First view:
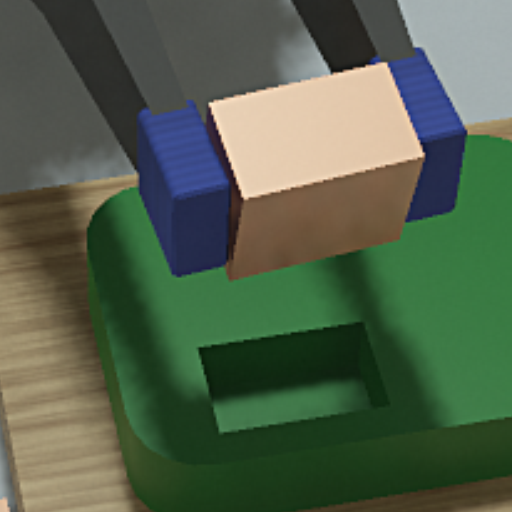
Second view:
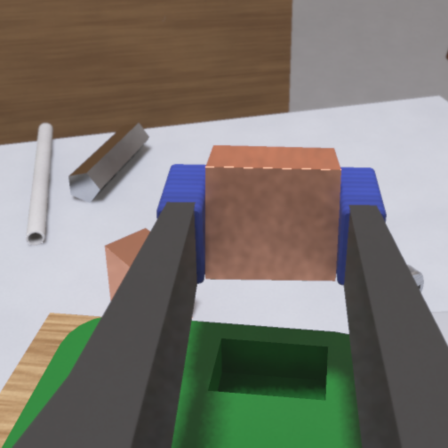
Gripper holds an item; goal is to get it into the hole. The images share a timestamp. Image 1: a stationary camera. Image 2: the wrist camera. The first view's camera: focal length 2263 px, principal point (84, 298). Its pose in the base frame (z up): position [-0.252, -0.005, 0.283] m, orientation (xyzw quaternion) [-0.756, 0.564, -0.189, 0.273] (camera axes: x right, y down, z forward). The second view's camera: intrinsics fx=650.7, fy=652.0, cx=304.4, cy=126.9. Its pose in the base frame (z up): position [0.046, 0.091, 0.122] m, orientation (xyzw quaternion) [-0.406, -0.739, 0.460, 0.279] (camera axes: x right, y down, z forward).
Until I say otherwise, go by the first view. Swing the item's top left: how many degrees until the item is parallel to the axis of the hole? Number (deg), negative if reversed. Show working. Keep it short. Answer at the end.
Lower end at (297, 214)
20 mm back along its center line: (313, 139)
If it were straight, that would be at (304, 116)
The difference has a component of 10.9 px right
At about 7.52 px/mm, that's 10.9 / 7.52 = 1.4 mm
Its top leans asin(1.4 / 20) = 4° that way, so its lower end points left
=> 4

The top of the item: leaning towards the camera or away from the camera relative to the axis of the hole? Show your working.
Lower end at (297, 214)
20 mm back along its center line: (313, 139)
If it were straight, that would be at (304, 116)
The difference has a component of 20.4 px towards the camera
At about 5.51 px/mm, that's 20.4 / 5.51 = 3.7 mm
Its top leans asin(3.7 / 20) = 11° that way, so its lower end points away from the camera
=> towards

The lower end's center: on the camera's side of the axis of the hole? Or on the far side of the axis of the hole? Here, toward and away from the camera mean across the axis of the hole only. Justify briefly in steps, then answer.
The first view: lower end at (297, 214), hole at (292, 376)
The second view: lower end at (271, 263), hole at (270, 367)
Let g be the gap along the axis, d the offset away from the first view's camera, and s the offset to the right in the first view
s ≈ -1.2 mm
In the first view it looks 22.6 mm out along the axis: 0.6 g + 0.8 d = 22.6
In the second view it looks 20.0 mm out along the axis: 0.7 g - 0.66 d + 0.27 s = 20.0
Solving: g = 32.6 mm, d = 3.8 mm
=> far side

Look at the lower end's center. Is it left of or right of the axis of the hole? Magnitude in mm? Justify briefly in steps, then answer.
Lower end at (297, 214), hole at (292, 376)
Gap along the axis ≈ 32.5 mm
Pushed straight in, it lands at (286, 354)
Its miss has a component of 7.9 px left
Scale that way ≈ 6.63 px/mm
Offset = 7.9 / 6.63 = 1.2 mm
=> left, 1.2 mm

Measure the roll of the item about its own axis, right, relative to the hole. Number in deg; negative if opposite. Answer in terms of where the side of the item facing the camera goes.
6
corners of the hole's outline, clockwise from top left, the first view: (197, 347), (363, 321), (390, 405), (220, 433)
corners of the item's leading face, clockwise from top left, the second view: (212, 246), (329, 248), (335, 281), (205, 279)
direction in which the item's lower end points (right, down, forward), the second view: [-0.04, 0.97, 0.23]
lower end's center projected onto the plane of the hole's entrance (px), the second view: (268, 381)

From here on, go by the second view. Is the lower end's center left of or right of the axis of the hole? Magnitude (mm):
left, 0.4 mm
